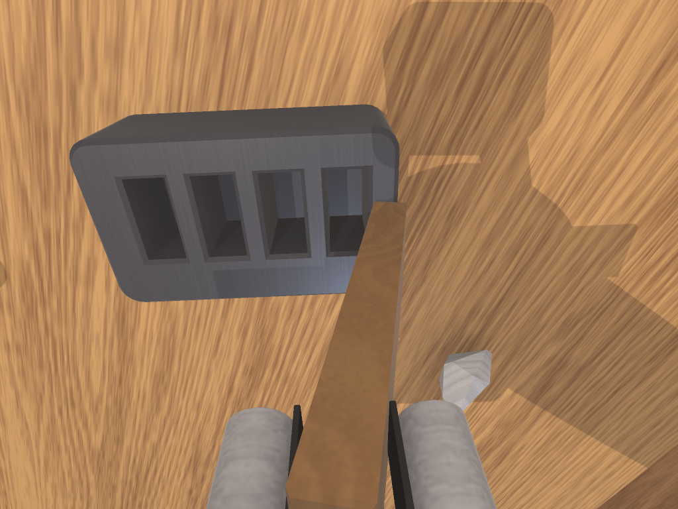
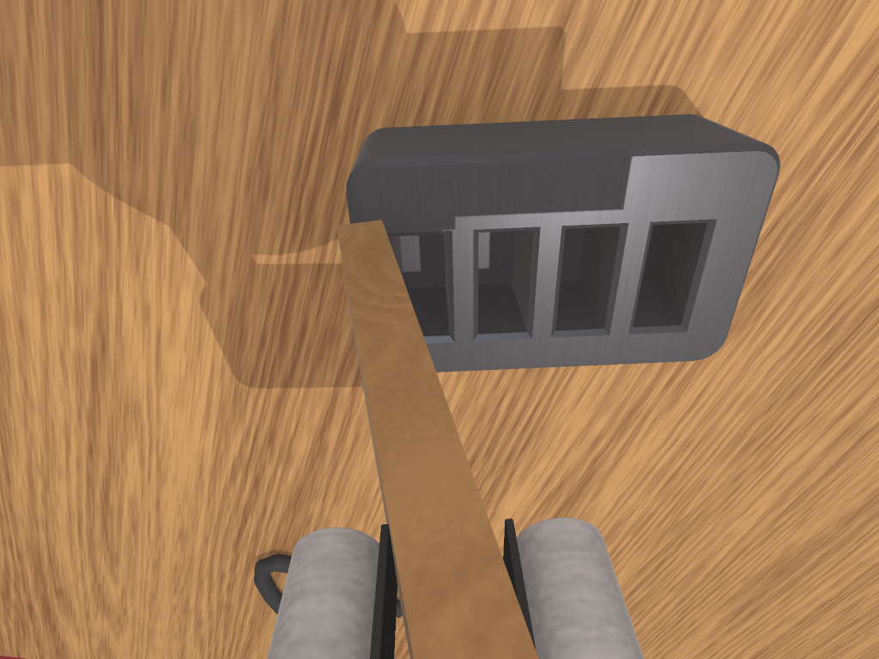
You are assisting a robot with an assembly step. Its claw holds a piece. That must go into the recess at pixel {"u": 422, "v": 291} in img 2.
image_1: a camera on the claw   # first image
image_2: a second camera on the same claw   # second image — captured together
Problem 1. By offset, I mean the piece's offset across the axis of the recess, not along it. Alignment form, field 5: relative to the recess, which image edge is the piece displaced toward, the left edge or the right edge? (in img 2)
Left edge
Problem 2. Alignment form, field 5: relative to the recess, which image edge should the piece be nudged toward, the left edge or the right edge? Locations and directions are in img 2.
Right edge
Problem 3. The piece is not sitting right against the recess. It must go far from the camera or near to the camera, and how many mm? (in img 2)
Far from the camera, by 5 mm.
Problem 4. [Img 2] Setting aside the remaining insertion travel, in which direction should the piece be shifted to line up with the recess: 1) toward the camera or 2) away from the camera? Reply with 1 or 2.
2
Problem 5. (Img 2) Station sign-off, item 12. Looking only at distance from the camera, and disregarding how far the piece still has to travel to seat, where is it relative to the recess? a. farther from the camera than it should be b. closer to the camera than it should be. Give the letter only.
b
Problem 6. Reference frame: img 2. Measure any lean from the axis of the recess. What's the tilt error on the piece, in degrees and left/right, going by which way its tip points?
12° left
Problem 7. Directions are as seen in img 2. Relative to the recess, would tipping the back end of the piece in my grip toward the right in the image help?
No
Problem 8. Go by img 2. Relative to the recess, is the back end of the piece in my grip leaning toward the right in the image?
Yes
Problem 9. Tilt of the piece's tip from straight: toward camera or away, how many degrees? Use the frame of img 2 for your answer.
Toward, 2°
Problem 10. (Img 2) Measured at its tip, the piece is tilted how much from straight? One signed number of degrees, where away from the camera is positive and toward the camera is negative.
-2°
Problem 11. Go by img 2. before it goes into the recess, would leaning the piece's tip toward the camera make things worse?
yes
